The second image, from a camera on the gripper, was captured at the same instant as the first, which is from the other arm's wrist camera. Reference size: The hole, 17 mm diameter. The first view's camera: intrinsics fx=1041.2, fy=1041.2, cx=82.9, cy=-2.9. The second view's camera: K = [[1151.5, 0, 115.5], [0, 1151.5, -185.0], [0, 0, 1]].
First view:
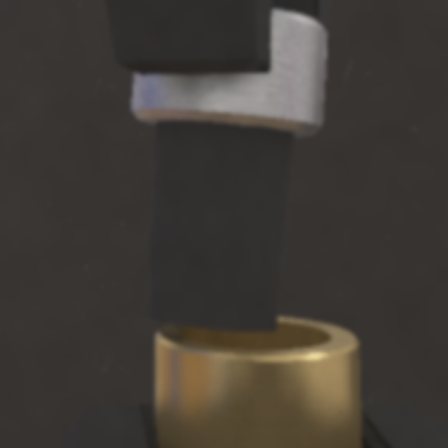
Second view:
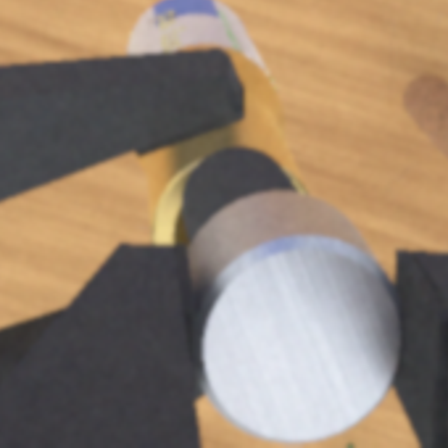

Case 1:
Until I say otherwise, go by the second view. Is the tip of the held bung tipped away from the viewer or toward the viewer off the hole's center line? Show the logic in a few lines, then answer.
If it were straight, the held bung would be seen about 20° from end-on
It's seen about 26° from end-on
Its rear end leans 26 - 20 = 6° away from the viewer, so its tip points toward the viewer
So: toward
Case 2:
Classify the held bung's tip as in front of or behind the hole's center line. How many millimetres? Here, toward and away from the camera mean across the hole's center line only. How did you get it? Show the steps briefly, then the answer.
The second view: tip at [237, 201], hole at [236, 236]
The first view: tip at [211, 321], hole at [255, 333]
Let g be the gap along the axis, d the offset away from the second view's camera, and s the offset to the right in the second view
s ≈ 1.4 mm
In the second view it looks -4.3 mm out along the axis: 0.37 g + 0.93 d - 0.01 s = -4.3
In the first view it looks 1.2 mm out along the axis: 0.98 g + 0.01 d + 0.2 s = 1.2
Solving: g = 1.0 mm, d = -5.0 mm
So: in front, 5.0 mm
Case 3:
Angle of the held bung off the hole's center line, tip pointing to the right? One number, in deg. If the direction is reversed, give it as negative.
-4
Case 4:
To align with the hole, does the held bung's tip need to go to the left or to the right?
left
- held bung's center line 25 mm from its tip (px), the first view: [226, 106]
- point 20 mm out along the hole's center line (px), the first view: [252, 156]
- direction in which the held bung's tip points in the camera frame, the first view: [-0.09, 0.98, -0.17]
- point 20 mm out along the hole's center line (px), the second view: [253, 302]
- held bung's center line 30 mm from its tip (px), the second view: [290, 317]
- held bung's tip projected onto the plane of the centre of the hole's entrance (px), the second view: [236, 198]
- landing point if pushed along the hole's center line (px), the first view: [211, 330]
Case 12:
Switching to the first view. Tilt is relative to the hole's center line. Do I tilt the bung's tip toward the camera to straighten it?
No.
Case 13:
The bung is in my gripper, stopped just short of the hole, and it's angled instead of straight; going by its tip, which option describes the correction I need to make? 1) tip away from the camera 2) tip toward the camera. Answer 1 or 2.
1
